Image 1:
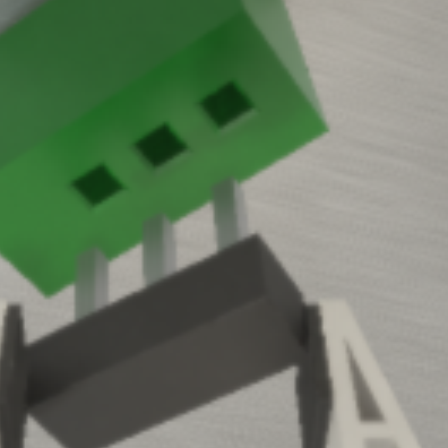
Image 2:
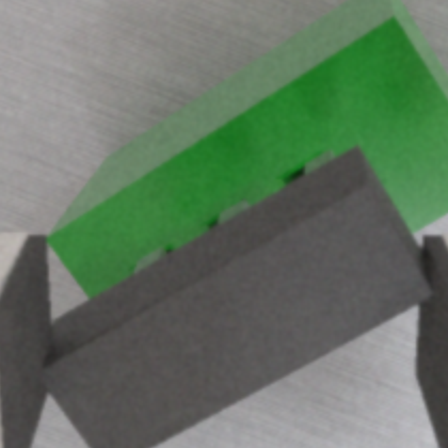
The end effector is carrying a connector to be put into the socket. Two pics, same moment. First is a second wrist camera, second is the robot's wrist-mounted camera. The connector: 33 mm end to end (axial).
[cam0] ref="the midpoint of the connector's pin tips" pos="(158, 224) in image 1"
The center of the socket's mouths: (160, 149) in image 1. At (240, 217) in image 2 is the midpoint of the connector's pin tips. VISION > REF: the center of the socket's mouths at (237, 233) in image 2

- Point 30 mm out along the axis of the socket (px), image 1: (182, 278)
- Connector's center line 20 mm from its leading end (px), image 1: (162, 315)
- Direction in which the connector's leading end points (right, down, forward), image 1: [-0.03, -0.72, 0.70]
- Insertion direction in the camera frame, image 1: [-0.10, -0.72, 0.69]
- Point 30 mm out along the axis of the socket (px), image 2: (210, 327)
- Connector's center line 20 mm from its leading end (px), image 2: (235, 280)
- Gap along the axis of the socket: 10.8 mm
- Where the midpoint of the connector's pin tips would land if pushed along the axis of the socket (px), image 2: (247, 191)
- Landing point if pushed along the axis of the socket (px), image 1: (151, 181)
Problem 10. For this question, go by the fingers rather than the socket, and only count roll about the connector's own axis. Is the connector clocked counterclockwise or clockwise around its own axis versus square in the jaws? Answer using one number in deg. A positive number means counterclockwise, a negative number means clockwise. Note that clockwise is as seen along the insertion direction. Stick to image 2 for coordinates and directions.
+32
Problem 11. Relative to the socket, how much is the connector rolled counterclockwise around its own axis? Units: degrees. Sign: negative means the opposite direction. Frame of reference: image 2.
-2
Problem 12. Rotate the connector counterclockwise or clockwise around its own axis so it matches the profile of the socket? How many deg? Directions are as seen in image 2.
2° counterclockwise
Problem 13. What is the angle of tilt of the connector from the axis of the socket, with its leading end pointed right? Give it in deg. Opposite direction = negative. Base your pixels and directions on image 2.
-4
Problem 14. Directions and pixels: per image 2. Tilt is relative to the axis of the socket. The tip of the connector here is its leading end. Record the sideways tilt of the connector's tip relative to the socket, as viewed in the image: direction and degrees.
Left, 4°
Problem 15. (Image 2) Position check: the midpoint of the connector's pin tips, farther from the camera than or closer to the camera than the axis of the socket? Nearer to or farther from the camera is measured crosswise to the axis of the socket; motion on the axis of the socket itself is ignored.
Closer
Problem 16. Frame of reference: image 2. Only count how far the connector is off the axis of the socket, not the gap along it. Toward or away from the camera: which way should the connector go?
Away from the camera
